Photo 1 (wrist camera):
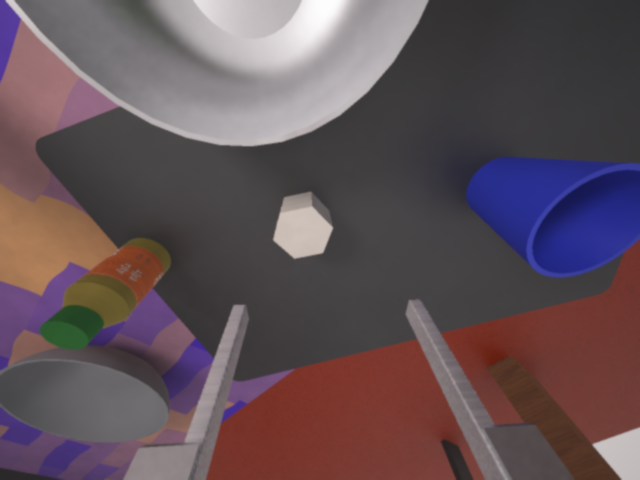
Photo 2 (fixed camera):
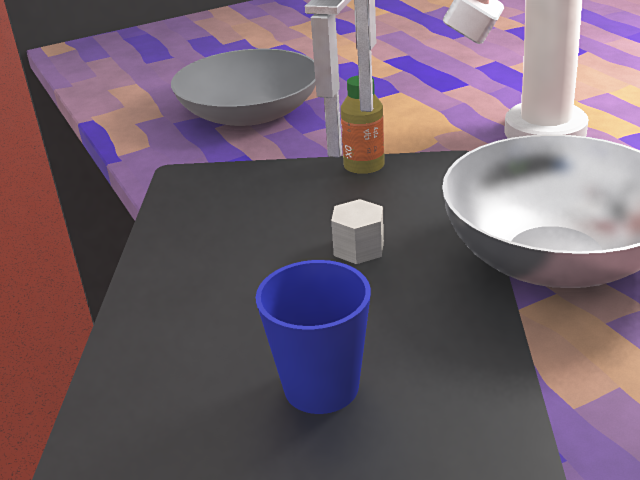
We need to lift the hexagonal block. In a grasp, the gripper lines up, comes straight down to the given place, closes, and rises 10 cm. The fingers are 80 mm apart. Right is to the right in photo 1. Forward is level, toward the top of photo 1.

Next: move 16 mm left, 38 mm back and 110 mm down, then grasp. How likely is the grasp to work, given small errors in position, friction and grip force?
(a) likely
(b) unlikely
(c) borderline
b
